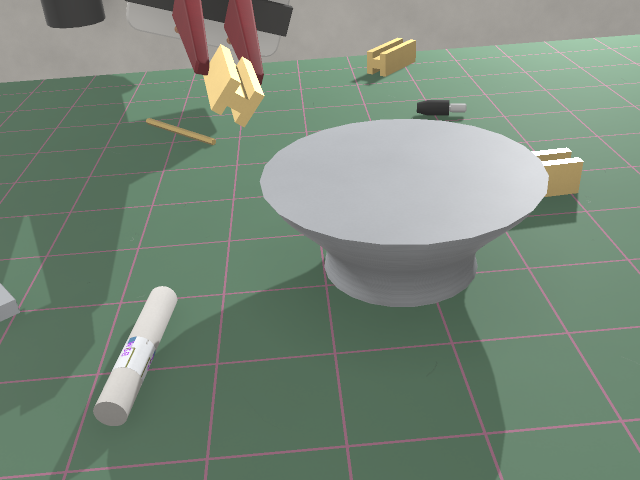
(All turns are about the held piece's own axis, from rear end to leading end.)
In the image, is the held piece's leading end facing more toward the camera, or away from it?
toward
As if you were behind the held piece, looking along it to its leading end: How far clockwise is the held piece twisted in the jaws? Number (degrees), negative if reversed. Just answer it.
-18.8
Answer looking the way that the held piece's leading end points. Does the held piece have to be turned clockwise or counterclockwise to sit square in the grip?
clockwise
